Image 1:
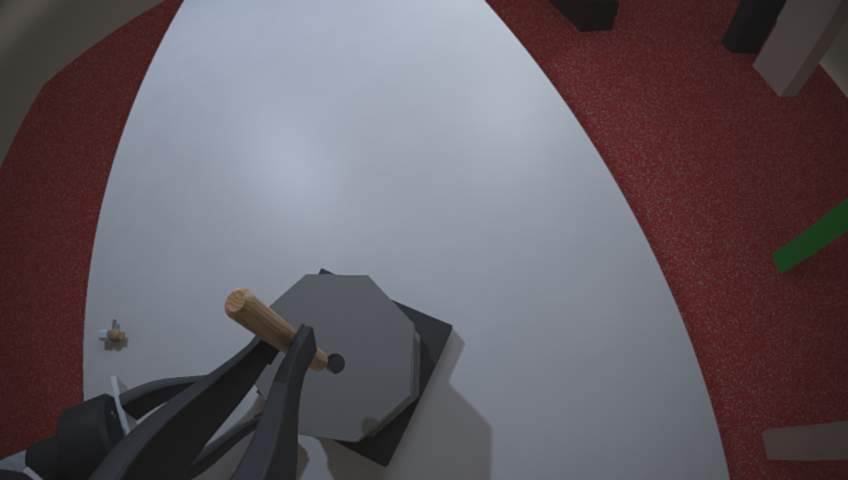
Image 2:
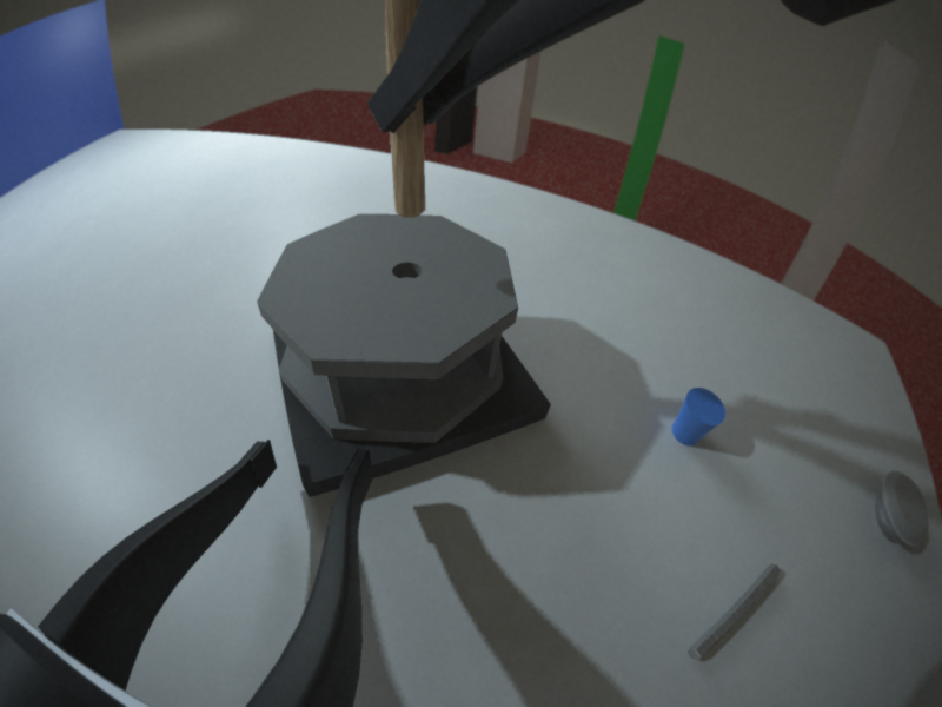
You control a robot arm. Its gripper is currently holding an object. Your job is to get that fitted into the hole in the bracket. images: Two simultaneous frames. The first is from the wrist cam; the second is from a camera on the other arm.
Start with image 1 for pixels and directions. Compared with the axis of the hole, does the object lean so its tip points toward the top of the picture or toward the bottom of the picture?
down
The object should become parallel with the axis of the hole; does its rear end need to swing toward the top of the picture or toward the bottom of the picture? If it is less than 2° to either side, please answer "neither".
down
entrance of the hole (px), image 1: [334, 363]
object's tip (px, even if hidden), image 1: [318, 361]
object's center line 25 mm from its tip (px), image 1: [301, 349]
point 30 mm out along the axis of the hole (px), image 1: [317, 356]
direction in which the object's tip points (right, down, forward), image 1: [0.07, 0.52, 0.85]
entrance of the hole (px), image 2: [407, 270]
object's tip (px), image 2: [410, 214]
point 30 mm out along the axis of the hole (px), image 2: [407, 204]
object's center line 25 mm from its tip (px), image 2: [407, 149]
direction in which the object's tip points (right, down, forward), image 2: [-0.01, 0.75, 0.66]
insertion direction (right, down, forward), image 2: [-0.08, 0.70, 0.71]
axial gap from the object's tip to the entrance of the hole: 26.6 mm
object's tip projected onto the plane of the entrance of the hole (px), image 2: [410, 272]
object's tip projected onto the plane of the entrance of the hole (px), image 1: [334, 367]
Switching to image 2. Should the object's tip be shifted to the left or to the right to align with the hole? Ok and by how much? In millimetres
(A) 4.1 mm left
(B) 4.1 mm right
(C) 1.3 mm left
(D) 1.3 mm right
C
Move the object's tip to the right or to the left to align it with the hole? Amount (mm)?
1.3 mm left
